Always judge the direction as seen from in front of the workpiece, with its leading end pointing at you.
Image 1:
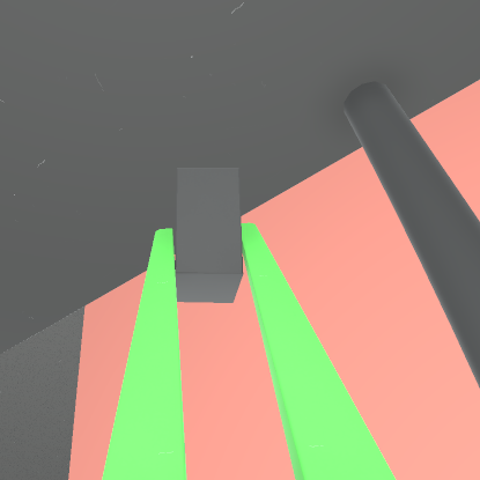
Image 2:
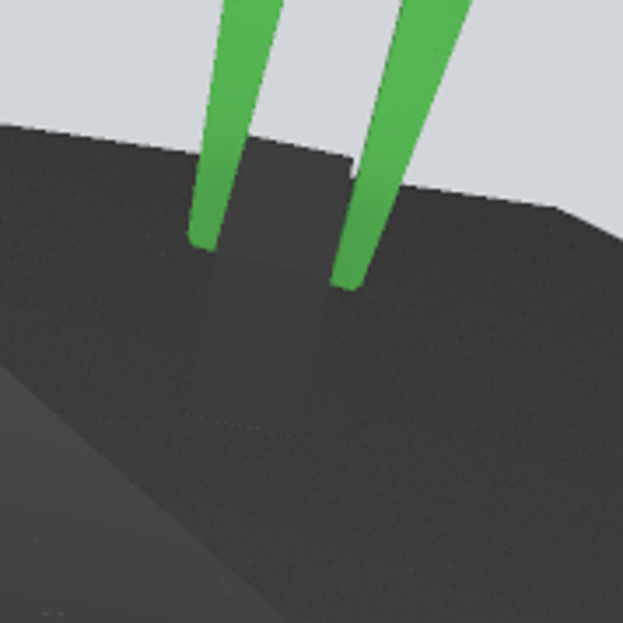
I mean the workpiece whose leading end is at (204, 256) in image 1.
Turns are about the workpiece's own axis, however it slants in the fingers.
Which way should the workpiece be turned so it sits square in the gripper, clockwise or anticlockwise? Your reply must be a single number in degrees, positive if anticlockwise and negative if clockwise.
-5

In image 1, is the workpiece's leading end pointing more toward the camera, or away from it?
away

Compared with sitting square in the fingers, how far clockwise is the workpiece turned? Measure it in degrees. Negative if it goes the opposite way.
-5
